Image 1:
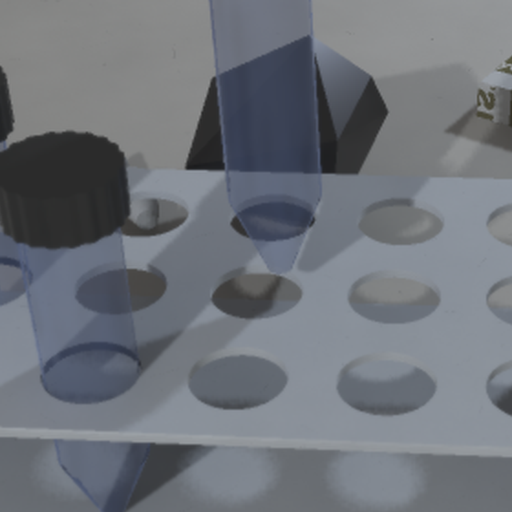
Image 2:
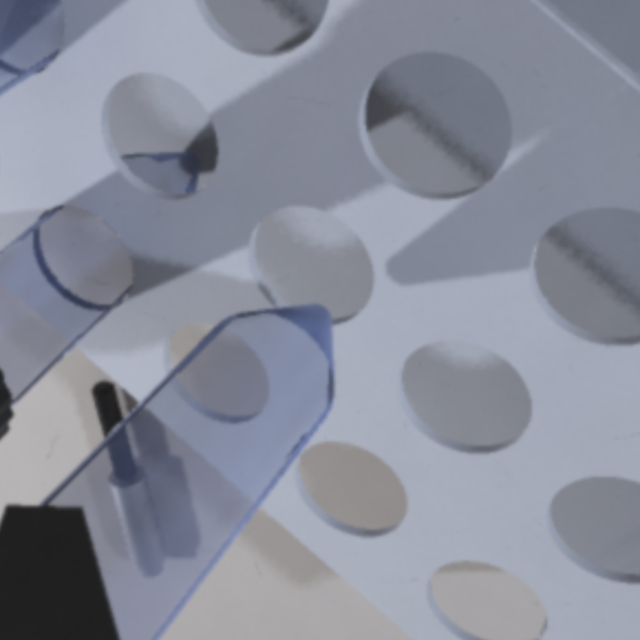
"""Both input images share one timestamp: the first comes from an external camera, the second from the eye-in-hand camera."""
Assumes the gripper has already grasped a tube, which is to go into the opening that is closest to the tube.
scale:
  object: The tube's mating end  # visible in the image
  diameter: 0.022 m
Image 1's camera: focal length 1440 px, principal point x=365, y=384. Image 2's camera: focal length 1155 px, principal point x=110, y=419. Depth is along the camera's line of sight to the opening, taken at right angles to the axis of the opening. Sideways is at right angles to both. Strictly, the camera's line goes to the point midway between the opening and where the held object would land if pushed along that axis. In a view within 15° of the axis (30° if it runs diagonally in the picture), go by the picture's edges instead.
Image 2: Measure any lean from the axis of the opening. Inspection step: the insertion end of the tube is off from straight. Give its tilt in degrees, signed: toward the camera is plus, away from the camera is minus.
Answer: -4°
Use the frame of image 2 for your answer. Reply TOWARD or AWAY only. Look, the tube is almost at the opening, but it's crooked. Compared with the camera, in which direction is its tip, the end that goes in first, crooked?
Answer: AWAY
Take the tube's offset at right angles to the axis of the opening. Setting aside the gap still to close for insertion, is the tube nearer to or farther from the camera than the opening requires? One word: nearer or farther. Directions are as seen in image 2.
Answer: farther
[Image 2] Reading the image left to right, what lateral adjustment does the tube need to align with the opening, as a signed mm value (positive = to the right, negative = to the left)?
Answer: -6.3 mm
